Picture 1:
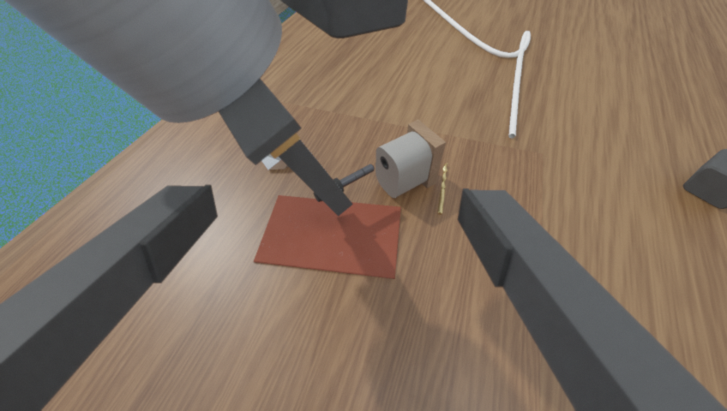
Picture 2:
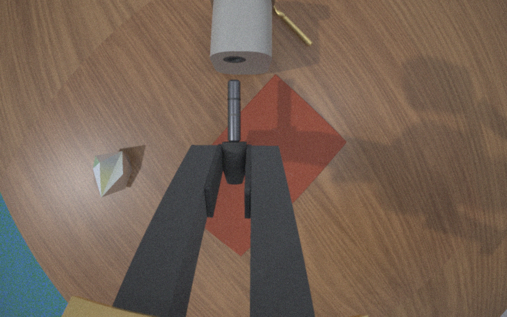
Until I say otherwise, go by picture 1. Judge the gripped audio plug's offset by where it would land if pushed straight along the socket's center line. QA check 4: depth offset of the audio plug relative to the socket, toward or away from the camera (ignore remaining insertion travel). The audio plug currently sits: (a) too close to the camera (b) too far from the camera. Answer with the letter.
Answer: a
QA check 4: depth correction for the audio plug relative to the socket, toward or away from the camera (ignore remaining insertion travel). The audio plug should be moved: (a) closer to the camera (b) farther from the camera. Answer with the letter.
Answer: b
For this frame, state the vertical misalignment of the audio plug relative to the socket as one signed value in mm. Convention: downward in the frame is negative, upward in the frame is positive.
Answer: +1 mm
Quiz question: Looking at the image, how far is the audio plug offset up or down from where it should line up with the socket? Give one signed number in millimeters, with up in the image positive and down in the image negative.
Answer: +1 mm
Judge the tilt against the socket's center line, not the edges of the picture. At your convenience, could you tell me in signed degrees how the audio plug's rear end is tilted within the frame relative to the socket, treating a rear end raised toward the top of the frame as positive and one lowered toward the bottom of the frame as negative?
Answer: -2°
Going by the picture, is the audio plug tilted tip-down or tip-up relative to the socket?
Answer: tip-up
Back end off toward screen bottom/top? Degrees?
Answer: Toward screen bottom, 2°
